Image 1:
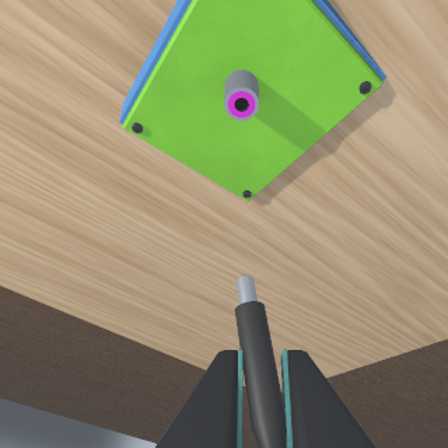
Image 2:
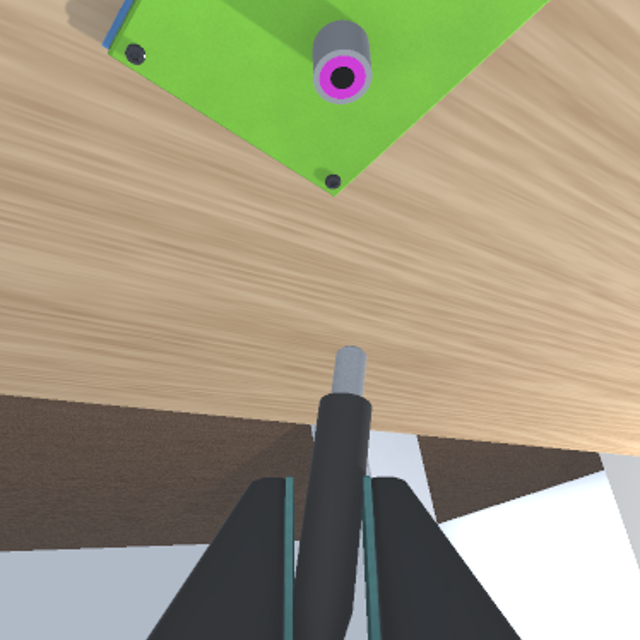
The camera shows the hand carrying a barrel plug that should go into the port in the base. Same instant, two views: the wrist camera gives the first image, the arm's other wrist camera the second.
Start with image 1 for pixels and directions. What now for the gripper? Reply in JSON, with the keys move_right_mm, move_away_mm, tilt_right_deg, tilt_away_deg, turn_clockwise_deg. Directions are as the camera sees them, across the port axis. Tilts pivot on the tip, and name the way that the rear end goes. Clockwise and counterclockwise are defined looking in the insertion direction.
{"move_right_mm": -1.3, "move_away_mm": -2.9, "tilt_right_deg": -8, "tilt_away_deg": 1, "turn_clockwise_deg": 0}
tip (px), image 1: (244, 278)
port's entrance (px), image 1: (241, 104)
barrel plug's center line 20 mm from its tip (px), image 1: (254, 336)
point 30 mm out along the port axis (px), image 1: (241, 154)
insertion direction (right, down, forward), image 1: [0.00, -0.89, 0.46]
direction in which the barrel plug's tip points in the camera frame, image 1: [-0.14, -0.87, 0.48]
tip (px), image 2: (351, 351)
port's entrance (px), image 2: (342, 78)
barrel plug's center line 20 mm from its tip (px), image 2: (339, 453)
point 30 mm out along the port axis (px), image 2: (347, 161)
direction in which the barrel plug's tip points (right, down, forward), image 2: [0.14, -0.88, 0.46]
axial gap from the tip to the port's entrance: 82.7 mm
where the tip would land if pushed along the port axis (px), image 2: (337, 67)
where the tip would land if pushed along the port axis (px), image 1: (244, 111)
